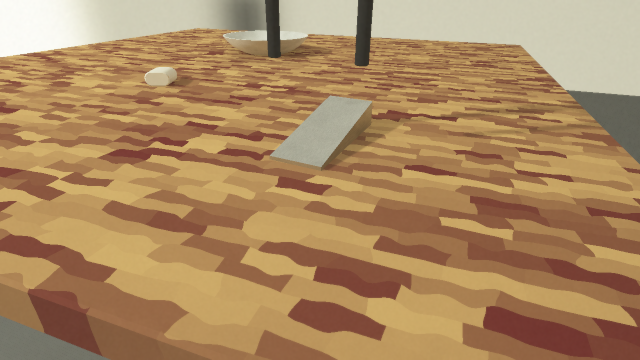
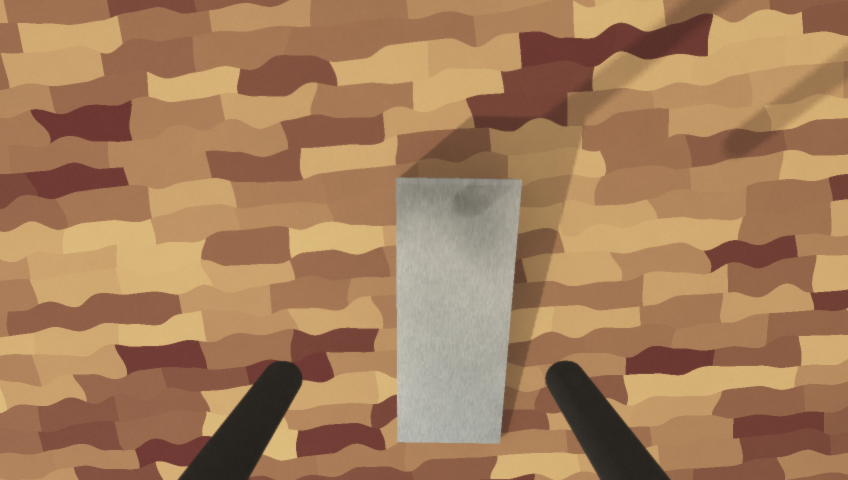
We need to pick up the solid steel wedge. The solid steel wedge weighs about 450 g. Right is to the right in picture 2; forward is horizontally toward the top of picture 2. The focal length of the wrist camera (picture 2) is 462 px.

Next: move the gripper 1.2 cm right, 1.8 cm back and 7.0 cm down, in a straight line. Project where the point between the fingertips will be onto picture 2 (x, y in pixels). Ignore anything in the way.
(453, 343)

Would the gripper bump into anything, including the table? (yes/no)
yes

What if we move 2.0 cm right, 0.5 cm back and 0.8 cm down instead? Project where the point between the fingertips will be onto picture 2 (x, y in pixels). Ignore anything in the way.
(494, 382)

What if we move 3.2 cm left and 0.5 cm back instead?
(305, 394)

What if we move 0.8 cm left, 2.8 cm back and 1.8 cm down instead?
(398, 436)

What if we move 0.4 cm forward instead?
(423, 361)

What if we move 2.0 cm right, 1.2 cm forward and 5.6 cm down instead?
(475, 281)
